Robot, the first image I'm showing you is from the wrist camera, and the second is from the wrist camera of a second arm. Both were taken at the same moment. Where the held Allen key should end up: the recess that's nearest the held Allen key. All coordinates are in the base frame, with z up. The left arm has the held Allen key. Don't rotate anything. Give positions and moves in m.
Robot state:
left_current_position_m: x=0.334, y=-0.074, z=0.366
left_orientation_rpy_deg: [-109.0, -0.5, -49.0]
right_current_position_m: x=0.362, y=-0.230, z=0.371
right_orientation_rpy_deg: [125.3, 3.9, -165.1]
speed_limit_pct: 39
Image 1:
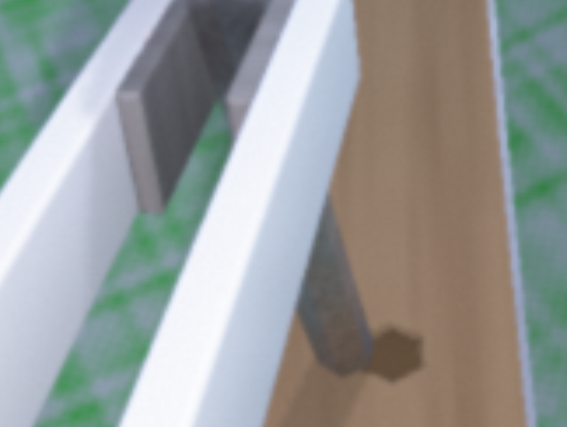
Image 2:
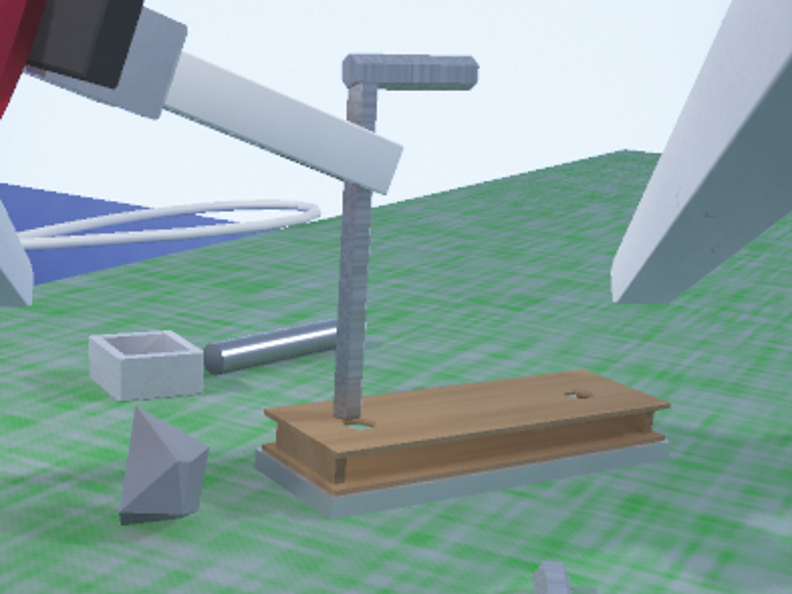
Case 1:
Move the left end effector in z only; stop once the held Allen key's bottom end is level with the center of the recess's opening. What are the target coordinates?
x=0.334, y=-0.074, z=0.366
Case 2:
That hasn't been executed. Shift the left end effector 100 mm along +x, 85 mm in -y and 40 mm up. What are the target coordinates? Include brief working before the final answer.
Now at x=0.334, y=-0.074, z=0.366
Move by x=0.100, y=-0.085, z=0.040
x: 0.334 + 0.100 = 0.434
y: -0.074 - 0.085 = -0.159
z: 0.366 + 0.040 = 0.406
Answer: x=0.434, y=-0.159, z=0.406
